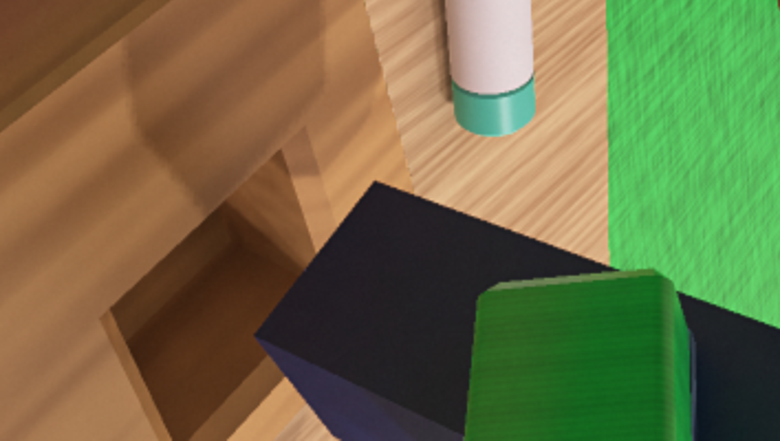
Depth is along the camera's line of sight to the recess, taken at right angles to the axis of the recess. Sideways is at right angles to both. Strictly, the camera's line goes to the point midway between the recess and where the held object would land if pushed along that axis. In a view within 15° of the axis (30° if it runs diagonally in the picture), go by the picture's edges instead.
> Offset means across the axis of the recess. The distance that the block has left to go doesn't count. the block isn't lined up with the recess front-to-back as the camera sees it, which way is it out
forward, toward the camera
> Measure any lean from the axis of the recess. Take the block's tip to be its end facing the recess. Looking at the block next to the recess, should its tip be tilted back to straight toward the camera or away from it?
Its tip should be tilted back toward the camera.
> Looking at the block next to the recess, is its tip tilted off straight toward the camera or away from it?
Its tip is tilted off away from the camera.
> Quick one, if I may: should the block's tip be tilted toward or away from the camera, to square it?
Toward
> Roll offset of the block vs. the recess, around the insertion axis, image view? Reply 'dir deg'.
ccw 9
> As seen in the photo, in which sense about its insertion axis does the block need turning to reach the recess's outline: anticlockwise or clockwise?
clockwise
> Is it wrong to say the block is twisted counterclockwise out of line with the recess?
No
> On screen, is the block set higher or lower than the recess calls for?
higher
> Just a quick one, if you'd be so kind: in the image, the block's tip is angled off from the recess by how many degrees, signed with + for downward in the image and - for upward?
+2°
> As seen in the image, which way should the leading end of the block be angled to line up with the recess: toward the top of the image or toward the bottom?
top
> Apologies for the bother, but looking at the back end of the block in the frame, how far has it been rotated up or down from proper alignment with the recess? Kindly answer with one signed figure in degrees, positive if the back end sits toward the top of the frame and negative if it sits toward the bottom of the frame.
+2°
